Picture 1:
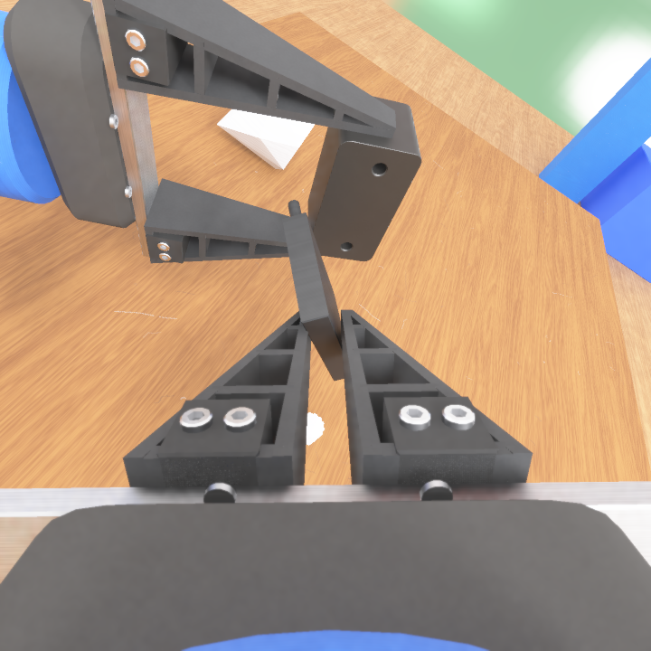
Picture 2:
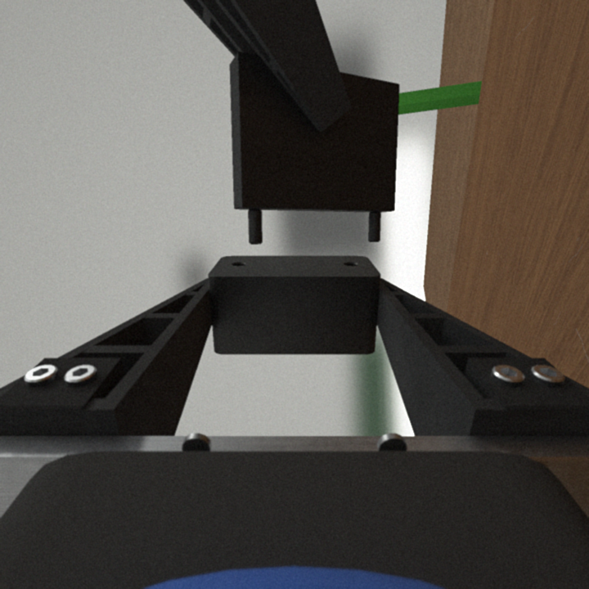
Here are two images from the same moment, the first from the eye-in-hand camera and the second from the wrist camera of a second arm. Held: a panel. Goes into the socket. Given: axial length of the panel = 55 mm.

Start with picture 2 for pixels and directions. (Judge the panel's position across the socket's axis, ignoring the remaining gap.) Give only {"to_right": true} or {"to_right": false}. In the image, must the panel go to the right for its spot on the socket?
{"to_right": false}

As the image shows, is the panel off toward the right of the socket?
Yes

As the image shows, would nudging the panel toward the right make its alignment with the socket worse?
Yes

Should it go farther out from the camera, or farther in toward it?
Farther out from the camera, 22.6 mm.

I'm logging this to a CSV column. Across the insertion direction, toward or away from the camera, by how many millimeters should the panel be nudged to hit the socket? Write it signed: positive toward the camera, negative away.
-22.6

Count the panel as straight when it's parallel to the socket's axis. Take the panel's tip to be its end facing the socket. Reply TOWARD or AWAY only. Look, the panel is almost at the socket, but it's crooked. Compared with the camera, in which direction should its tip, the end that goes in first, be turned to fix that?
AWAY

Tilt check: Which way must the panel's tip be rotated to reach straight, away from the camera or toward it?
The tip must be rotated 9.8° away from the camera.
